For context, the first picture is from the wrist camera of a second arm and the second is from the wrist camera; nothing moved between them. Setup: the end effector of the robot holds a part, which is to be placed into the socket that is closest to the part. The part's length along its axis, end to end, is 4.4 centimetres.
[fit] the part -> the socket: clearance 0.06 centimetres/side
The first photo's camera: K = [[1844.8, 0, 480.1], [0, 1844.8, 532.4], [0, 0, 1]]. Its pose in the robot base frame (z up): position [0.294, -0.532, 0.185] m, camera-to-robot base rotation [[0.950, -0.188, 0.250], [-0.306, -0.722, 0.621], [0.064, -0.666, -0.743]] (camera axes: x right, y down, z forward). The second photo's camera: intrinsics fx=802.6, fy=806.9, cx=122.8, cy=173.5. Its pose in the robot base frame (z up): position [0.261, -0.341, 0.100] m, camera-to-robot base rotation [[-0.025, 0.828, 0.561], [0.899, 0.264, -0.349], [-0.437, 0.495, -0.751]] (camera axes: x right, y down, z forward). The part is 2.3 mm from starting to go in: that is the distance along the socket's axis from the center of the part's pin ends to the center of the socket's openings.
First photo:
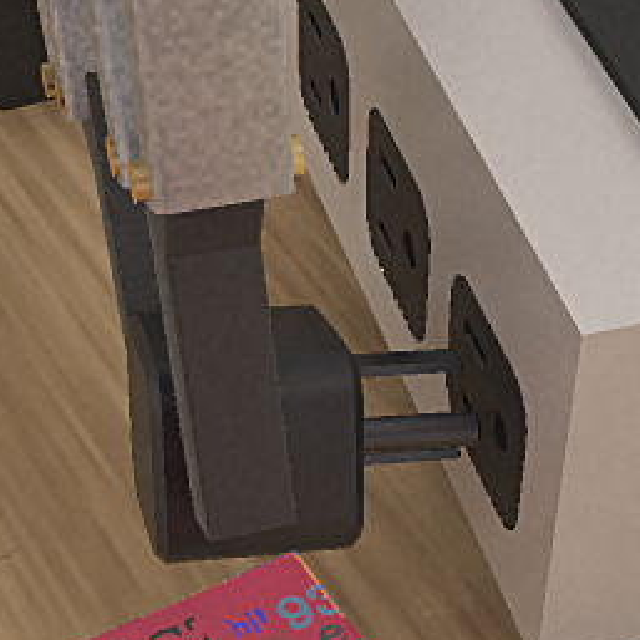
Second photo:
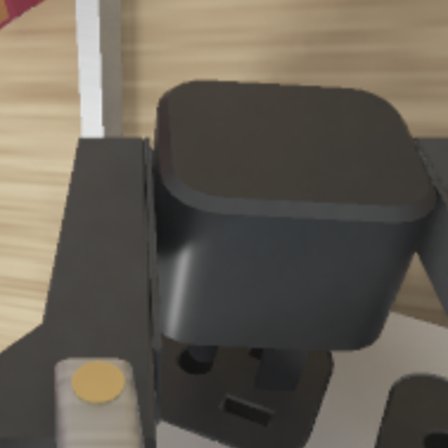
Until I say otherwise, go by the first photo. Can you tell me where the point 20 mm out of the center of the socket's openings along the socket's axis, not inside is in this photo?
(343, 431)

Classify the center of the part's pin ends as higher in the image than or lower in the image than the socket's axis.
Lower

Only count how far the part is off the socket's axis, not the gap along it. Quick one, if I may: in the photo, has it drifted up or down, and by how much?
Down, 1.0 mm

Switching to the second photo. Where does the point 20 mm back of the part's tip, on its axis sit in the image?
(259, 268)

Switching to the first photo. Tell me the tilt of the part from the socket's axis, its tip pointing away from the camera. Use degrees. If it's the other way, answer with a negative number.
-1

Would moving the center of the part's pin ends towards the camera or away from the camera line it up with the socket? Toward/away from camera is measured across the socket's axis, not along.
Towards

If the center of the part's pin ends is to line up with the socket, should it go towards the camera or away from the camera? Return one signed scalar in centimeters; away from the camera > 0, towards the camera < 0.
-0.18

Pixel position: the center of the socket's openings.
(483, 403)

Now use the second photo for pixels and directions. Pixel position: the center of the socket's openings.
(229, 371)

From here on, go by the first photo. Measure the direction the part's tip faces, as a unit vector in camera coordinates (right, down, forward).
[0.96, -0.08, 0.25]

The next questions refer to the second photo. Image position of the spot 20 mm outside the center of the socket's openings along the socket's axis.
(239, 277)

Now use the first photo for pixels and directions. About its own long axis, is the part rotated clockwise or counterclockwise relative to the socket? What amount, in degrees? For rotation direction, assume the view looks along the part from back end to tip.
26 degrees counterclockwise

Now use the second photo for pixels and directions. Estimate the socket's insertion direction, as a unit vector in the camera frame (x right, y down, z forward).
[0.00, 0.83, 0.55]

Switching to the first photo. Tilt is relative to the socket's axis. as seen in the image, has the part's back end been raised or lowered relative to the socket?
it's been raised.

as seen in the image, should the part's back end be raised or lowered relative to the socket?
it should be lowered.

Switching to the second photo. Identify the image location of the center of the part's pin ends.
(237, 353)

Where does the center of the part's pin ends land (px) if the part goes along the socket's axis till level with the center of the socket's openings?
(236, 363)

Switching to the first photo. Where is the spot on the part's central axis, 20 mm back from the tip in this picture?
(322, 424)

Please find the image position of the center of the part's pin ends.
(465, 414)

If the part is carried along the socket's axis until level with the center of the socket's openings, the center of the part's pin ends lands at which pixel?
(481, 411)
